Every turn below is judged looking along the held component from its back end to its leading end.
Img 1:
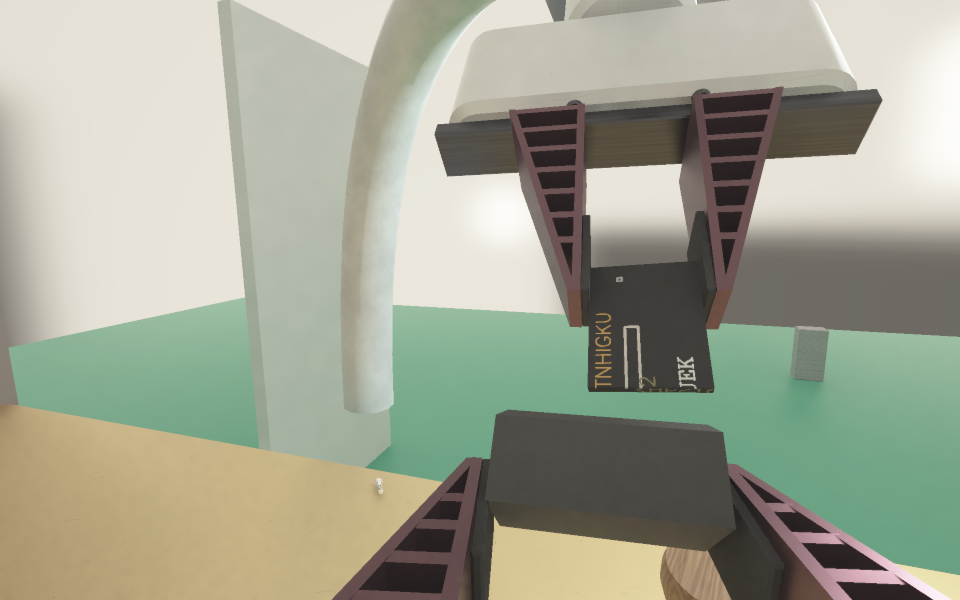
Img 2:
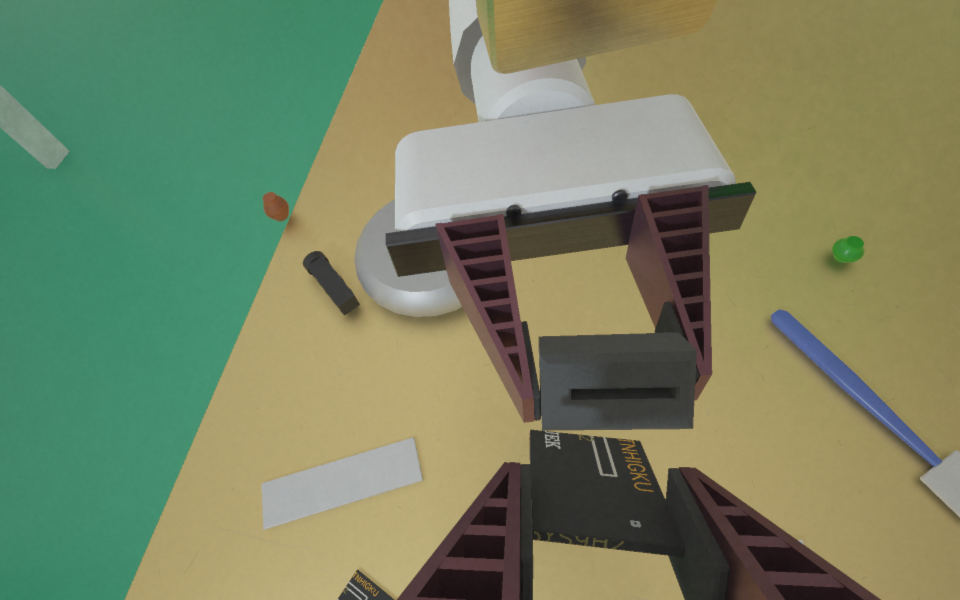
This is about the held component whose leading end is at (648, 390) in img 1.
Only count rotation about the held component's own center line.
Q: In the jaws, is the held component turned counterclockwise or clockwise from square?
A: Clockwise

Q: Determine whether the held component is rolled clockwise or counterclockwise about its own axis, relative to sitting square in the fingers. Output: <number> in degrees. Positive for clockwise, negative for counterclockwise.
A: 5
